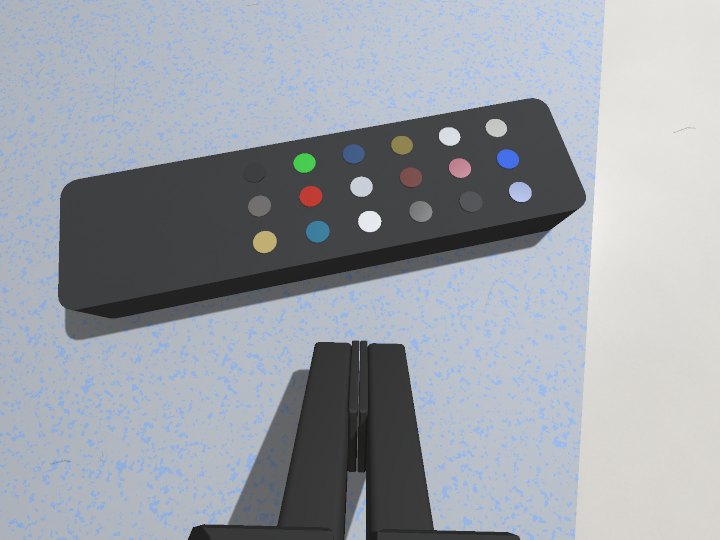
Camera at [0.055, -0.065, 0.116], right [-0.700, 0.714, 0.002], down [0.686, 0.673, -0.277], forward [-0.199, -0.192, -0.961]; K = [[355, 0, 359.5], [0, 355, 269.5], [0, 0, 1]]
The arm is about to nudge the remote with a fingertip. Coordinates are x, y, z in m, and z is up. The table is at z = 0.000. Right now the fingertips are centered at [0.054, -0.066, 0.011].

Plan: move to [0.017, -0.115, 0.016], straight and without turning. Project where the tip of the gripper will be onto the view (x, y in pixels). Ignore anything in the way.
[331, 171]

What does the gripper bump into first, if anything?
The remote
